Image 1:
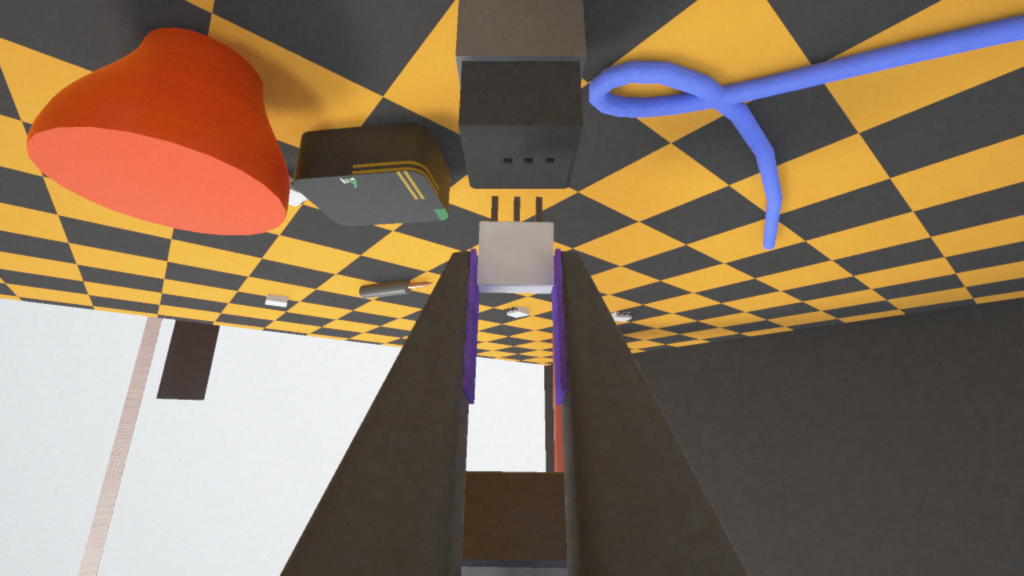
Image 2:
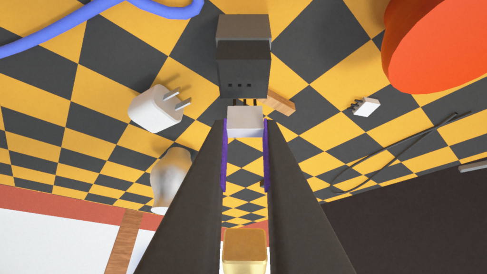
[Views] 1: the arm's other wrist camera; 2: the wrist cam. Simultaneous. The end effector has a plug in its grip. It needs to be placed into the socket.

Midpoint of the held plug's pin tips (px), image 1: (517, 197)
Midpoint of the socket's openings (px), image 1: (529, 161)
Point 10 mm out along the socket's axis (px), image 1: (529, 198)
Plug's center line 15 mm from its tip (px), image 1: (515, 259)
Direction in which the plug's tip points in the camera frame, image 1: [0.02, -0.96, 0.27]
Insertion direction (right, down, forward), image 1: [0.01, -0.95, 0.30]
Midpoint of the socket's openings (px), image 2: (239, 85)
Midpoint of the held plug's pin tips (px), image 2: (244, 100)
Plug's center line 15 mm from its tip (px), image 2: (245, 121)
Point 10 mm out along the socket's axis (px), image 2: (239, 98)
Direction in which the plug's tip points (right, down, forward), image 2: [-0.01, -0.78, 0.62]
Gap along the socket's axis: 10.4 mm
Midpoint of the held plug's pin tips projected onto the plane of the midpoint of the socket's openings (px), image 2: (244, 86)
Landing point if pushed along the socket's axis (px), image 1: (517, 159)
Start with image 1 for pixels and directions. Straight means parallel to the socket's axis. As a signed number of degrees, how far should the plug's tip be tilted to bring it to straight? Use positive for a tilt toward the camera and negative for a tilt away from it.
-2°
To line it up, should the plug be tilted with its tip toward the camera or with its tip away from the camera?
Tilt it 2° with its tip away from the camera.
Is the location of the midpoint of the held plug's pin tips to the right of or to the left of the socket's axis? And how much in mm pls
2.8 mm left
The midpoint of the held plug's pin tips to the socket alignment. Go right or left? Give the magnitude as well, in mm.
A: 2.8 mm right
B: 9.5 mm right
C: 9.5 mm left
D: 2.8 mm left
A
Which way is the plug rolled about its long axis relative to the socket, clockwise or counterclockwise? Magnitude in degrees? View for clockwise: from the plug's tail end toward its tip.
0°
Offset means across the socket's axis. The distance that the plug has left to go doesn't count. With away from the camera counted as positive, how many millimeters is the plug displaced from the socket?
-0.8 mm
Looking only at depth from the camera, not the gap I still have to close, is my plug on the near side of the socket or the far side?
It's on the near side.
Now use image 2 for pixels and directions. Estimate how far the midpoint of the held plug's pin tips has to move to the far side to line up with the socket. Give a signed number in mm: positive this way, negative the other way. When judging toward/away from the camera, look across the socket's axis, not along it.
-0.7
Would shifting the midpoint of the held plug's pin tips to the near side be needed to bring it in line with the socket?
Yes
